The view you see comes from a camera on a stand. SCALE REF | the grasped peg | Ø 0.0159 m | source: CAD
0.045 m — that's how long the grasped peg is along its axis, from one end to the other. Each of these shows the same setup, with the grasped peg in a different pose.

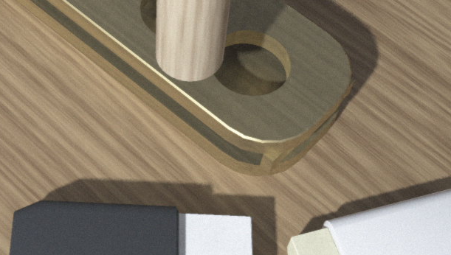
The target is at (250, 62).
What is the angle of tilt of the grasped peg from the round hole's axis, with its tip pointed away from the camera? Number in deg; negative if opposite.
-0.1

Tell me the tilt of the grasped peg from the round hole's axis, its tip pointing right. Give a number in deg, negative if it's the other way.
3.0

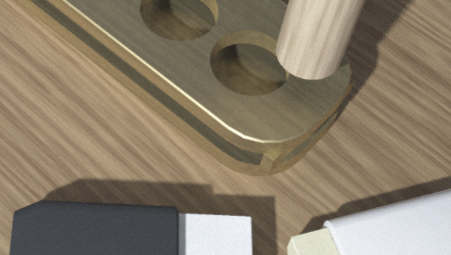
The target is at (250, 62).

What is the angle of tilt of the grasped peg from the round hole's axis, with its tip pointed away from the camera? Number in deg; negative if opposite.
0.0

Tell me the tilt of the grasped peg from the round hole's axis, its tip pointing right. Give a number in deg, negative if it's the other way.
0.1

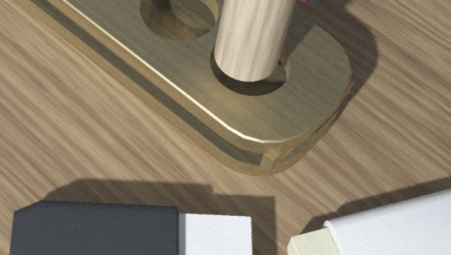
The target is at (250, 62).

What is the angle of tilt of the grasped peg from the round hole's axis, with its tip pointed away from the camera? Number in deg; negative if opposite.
0.0

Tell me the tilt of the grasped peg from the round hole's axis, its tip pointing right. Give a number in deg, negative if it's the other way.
0.0

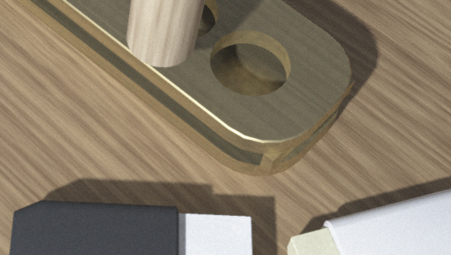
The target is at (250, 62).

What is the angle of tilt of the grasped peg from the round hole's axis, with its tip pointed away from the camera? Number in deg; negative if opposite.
1.0

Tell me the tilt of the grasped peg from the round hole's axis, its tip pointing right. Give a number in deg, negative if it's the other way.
-2.5

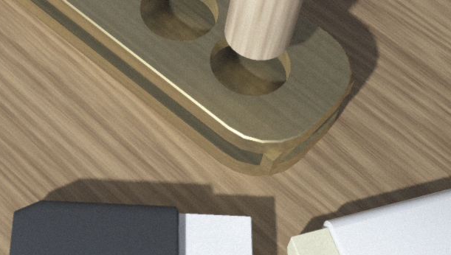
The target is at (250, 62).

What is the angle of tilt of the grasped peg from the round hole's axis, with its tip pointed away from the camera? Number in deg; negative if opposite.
0.0

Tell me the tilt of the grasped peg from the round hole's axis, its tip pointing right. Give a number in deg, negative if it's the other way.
0.0
